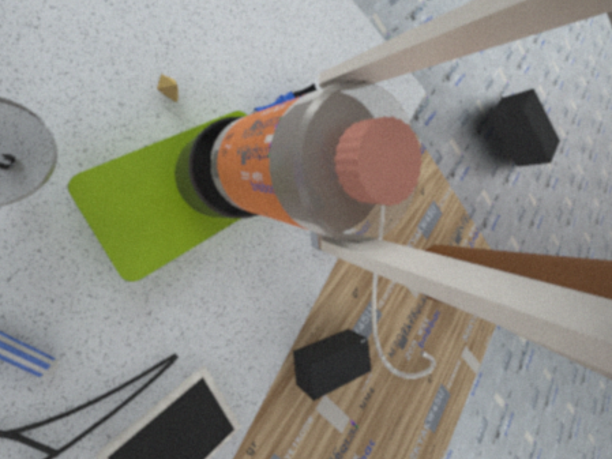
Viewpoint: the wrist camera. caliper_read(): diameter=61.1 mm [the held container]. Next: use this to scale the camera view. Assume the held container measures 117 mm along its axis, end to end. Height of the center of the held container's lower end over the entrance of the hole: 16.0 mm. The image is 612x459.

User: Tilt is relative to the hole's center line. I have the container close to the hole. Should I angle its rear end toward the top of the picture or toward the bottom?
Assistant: Top
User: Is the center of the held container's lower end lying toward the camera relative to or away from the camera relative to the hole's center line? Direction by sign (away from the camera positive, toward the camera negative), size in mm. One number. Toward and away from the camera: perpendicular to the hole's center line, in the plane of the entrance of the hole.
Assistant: 4.3
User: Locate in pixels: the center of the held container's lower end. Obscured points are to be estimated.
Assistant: [258, 163]
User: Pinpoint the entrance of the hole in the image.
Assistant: [243, 166]
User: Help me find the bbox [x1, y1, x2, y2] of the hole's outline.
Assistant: [192, 119, 286, 215]
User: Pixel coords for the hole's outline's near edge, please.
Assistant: [195, 182]
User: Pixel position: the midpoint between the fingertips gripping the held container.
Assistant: [330, 162]
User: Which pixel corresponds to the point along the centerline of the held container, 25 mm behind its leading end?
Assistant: [275, 163]
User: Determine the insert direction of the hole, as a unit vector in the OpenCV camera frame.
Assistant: [-0.53, 0.11, 0.84]
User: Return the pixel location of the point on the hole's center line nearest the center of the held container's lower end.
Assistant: [251, 163]
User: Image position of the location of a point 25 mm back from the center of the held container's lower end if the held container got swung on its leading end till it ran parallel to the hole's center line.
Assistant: [274, 158]
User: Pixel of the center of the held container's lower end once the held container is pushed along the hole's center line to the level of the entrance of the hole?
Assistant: [249, 166]
